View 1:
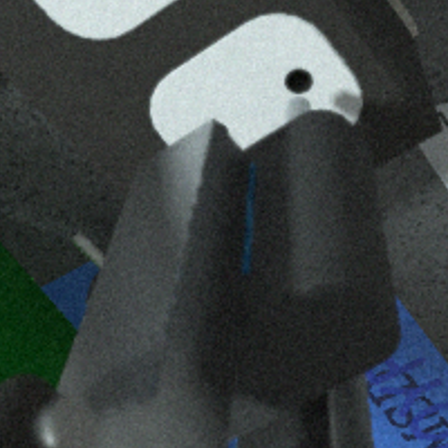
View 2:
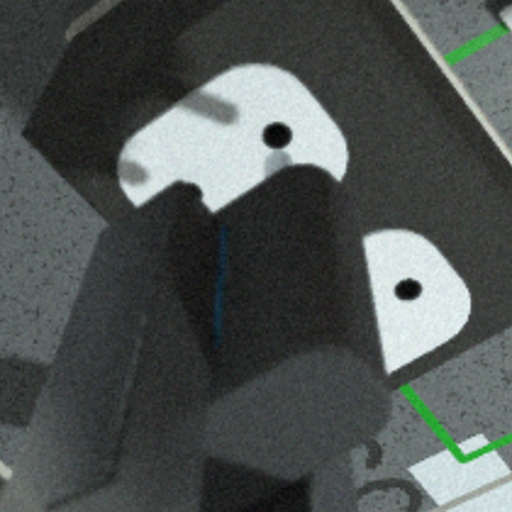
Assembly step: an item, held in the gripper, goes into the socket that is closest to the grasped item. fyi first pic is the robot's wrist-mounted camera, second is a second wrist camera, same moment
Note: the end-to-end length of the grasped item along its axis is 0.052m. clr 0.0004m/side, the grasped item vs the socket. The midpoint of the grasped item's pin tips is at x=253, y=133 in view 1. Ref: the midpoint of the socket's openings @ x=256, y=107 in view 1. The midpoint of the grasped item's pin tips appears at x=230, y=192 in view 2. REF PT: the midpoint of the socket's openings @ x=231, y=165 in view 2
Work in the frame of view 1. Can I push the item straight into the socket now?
Yes. It's lined up and straight, so push it straight in.
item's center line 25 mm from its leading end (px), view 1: x=246, y=228
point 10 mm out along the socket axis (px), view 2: x=229, y=198
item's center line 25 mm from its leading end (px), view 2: x=224, y=294
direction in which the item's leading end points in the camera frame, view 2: [-0.01, -0.41, 0.91]
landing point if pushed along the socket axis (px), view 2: x=232, y=165
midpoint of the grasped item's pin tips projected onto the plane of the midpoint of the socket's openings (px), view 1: x=255, y=108
